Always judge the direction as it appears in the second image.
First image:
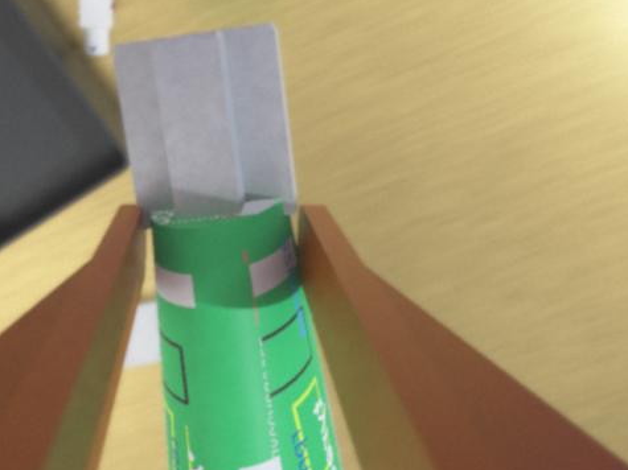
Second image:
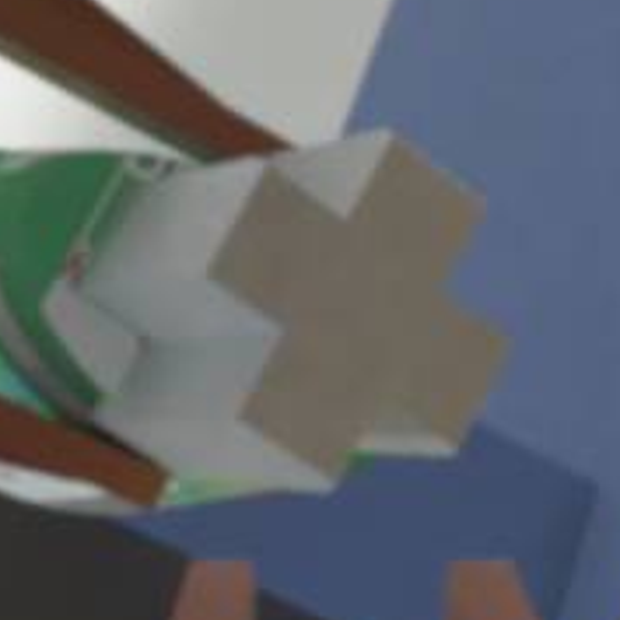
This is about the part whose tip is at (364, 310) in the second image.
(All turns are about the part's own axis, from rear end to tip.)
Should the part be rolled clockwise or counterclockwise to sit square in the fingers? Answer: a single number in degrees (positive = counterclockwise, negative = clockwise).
7
